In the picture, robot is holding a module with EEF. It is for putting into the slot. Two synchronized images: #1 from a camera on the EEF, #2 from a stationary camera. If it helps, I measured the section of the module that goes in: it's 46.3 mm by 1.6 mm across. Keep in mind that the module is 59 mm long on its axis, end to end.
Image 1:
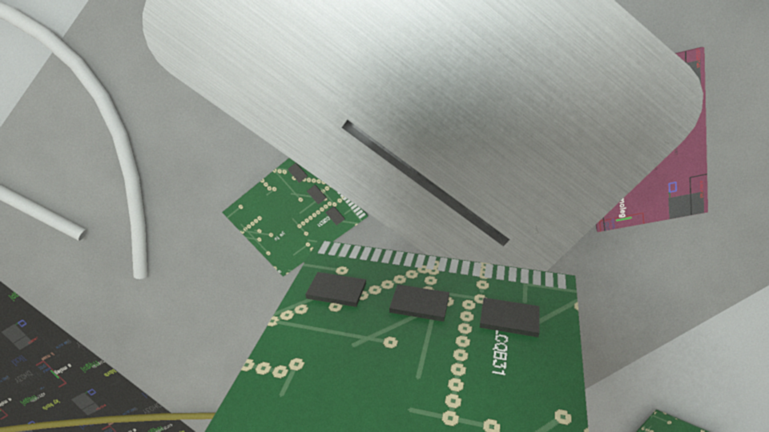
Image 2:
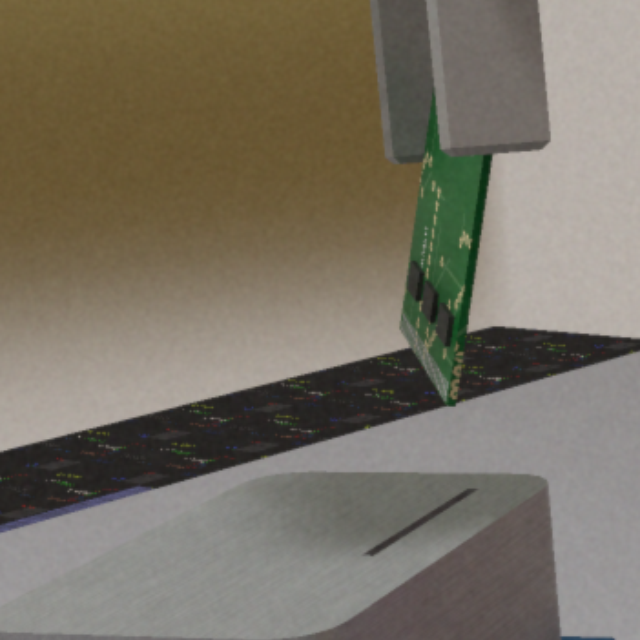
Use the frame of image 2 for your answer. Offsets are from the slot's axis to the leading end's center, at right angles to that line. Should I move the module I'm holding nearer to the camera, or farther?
I should move it nearer.

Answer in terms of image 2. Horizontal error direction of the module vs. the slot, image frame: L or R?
R

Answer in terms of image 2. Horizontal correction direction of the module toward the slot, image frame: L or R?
L

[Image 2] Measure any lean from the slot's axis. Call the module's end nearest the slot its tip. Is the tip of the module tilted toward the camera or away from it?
away

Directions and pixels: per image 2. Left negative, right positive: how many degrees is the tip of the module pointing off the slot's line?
-13°

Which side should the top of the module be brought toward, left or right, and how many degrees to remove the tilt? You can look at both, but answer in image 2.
Left, 13°

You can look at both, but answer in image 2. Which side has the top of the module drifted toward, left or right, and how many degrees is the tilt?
Right, 13°
